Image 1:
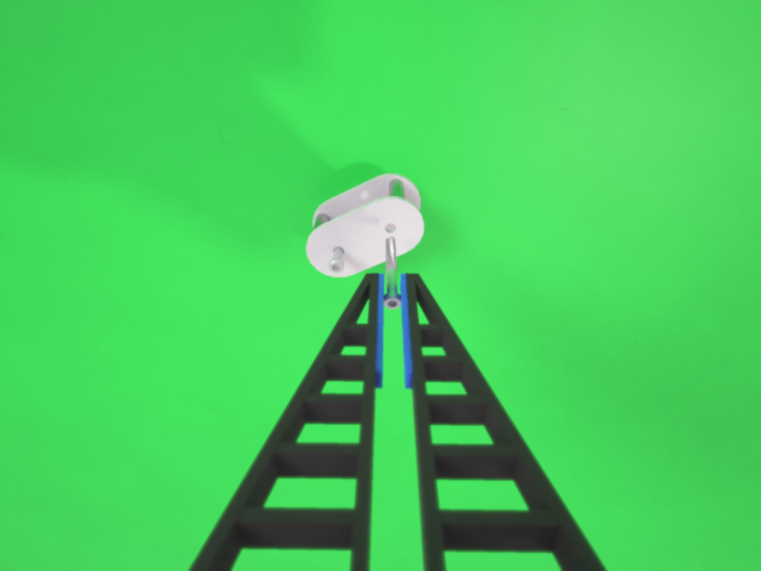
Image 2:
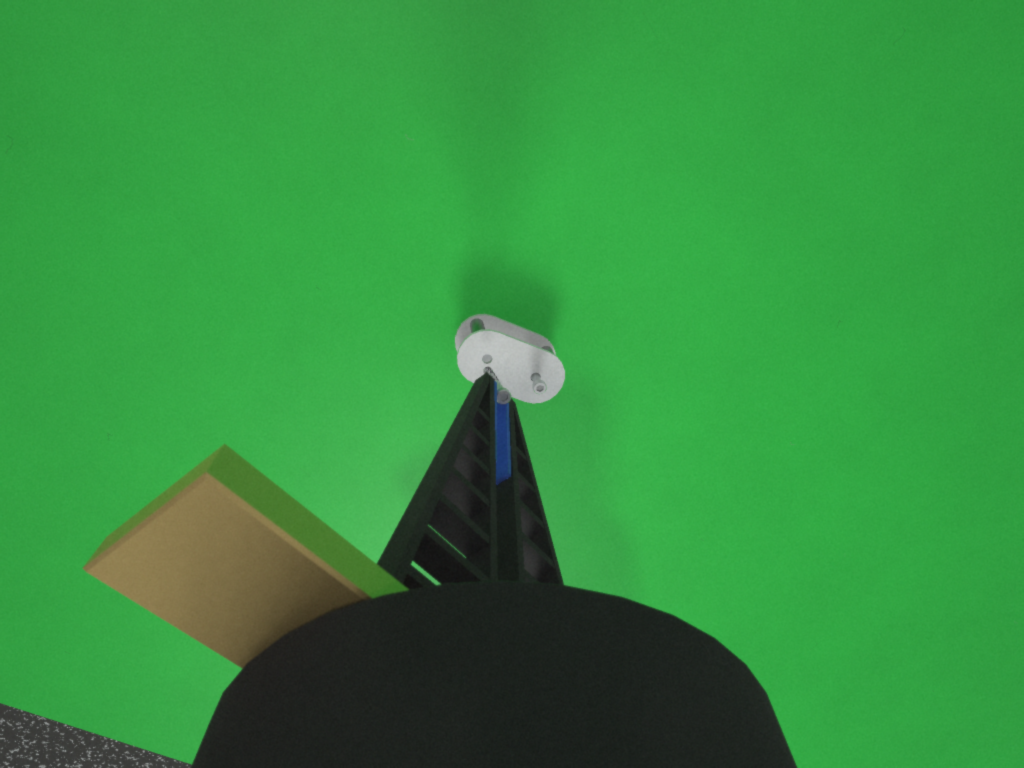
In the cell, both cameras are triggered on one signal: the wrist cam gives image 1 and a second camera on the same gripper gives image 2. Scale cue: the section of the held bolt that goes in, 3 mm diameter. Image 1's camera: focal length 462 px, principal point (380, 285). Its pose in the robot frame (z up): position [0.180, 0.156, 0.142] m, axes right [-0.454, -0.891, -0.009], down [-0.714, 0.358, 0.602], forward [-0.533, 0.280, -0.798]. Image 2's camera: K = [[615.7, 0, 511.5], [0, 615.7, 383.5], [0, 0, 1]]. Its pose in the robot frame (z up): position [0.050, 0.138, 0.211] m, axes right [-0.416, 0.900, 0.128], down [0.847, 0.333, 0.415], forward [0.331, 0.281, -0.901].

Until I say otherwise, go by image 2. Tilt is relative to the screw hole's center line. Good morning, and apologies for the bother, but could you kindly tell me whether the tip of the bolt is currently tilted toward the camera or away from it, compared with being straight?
Away
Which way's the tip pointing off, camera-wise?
Away from the camera.
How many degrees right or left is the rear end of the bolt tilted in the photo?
6° right.
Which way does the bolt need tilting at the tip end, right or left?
Right
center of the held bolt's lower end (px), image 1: (390, 239)
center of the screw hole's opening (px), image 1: (390, 228)
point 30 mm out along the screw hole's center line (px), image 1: (391, 287)
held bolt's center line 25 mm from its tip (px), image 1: (392, 302)
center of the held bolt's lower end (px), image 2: (487, 370)
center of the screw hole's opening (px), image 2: (487, 359)
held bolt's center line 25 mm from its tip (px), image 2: (503, 396)
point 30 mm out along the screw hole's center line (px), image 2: (496, 397)
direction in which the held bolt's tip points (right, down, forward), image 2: [-0.22, -0.32, 0.92]
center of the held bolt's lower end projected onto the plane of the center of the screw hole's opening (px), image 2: (485, 360)
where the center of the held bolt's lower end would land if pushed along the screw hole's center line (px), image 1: (390, 225)
